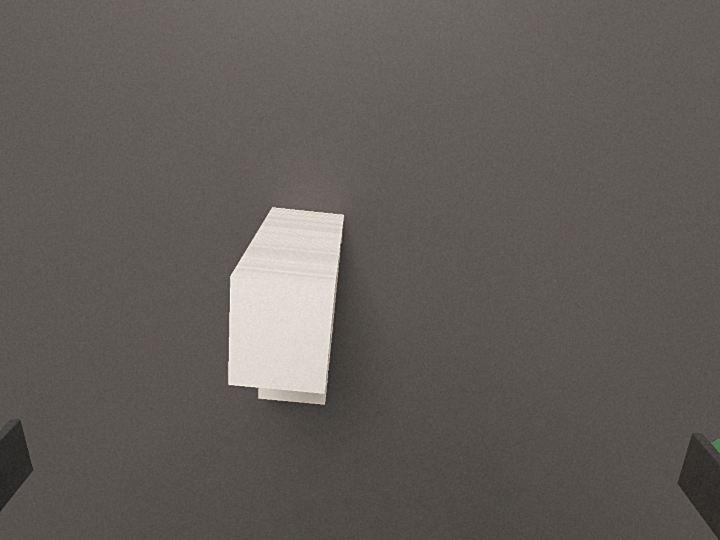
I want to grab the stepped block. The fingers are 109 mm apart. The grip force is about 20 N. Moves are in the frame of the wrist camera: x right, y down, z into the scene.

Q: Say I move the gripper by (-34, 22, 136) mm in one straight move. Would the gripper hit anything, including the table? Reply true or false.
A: true
